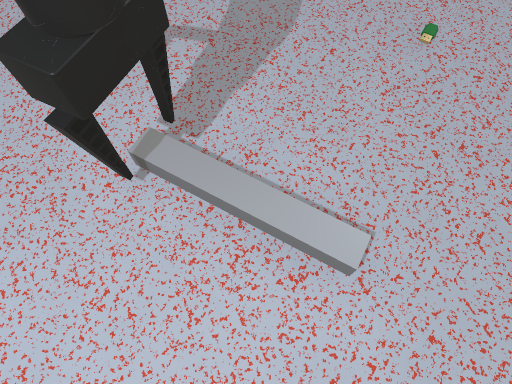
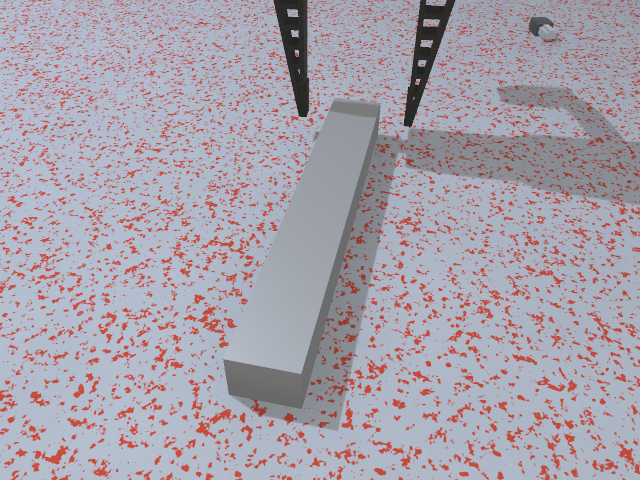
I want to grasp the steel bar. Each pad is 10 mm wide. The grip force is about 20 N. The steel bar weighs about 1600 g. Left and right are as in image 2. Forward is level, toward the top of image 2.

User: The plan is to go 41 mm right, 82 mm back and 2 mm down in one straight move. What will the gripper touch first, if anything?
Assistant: The steel bar
